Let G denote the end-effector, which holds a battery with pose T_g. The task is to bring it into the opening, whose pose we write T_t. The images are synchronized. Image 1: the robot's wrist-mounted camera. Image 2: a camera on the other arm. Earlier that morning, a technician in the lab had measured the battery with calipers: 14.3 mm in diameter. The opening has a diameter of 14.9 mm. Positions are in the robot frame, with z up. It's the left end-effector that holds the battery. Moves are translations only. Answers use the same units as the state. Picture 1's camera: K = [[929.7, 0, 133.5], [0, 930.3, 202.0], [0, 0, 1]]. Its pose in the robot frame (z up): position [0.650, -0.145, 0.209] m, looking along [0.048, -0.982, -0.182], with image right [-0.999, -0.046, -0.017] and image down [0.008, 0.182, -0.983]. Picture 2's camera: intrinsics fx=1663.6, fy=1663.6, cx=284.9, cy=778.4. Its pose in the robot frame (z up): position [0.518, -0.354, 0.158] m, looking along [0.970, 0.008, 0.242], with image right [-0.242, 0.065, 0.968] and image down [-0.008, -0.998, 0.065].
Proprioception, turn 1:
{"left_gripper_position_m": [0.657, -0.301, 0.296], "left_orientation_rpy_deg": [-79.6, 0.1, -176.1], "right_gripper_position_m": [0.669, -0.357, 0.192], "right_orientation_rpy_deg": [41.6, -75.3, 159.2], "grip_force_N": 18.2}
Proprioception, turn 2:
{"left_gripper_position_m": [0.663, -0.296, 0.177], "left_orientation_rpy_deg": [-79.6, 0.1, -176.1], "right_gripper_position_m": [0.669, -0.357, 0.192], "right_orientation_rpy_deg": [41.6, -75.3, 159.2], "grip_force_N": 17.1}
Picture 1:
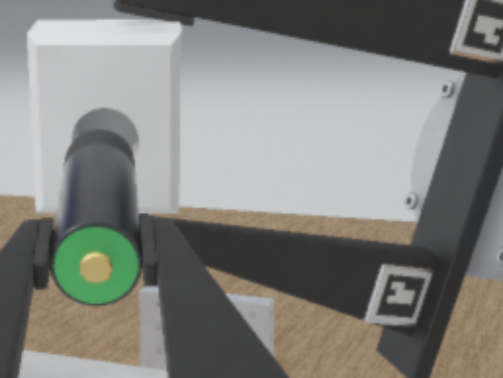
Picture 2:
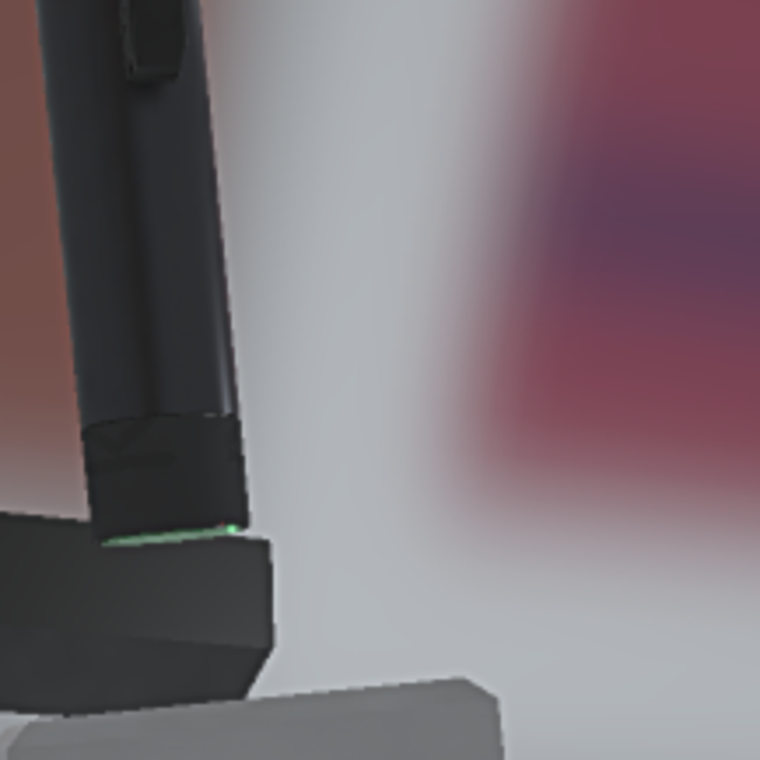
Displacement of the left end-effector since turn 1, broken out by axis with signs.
[0.006, 0.005, -0.119]

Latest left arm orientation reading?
[-79.6, 0.1, -176.1]

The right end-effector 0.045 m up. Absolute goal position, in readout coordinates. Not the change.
[0.669, -0.357, 0.237]
